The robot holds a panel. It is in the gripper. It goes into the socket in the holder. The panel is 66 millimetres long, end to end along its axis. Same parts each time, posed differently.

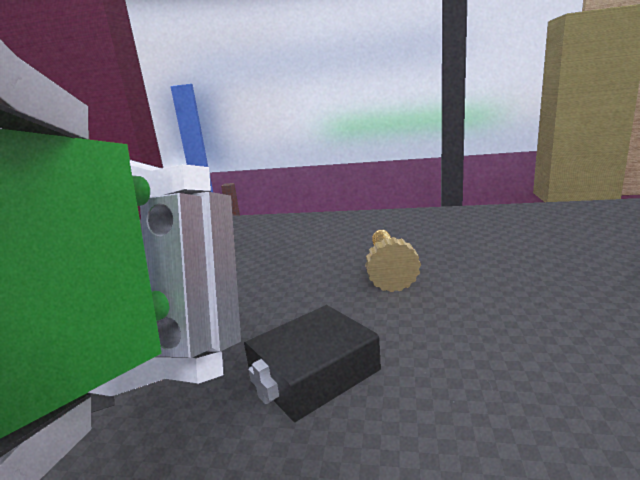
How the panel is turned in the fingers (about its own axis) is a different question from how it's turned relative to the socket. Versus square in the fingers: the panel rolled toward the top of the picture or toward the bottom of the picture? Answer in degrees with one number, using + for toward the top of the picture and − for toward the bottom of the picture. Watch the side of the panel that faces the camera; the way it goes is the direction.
+5.1

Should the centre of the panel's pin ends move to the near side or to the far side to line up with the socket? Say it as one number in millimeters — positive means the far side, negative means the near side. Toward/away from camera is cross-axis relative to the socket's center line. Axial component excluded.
-2

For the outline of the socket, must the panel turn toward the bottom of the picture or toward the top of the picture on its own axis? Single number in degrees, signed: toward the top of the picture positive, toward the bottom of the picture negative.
-1.2

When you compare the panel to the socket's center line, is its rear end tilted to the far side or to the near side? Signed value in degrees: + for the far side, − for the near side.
+3.2

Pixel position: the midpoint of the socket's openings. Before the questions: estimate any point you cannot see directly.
(163,276)

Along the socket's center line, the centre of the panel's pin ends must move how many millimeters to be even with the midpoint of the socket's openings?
2 mm

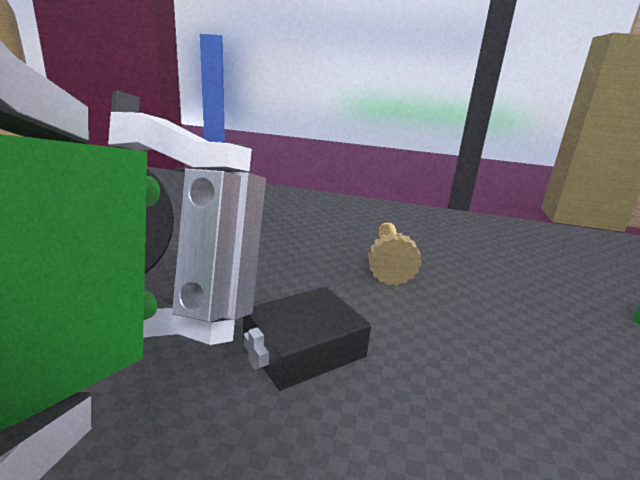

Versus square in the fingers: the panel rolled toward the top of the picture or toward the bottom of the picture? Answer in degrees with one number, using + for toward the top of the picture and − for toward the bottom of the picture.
-7.9

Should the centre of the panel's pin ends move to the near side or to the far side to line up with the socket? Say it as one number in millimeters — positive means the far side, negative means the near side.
-6

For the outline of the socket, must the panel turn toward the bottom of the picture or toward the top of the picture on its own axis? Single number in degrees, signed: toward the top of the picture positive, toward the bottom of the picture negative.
+1.0

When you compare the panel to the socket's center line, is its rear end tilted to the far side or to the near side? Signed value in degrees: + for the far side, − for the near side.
+1.3

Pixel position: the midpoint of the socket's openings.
(196,244)

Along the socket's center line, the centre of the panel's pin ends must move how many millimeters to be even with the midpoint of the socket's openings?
14 mm
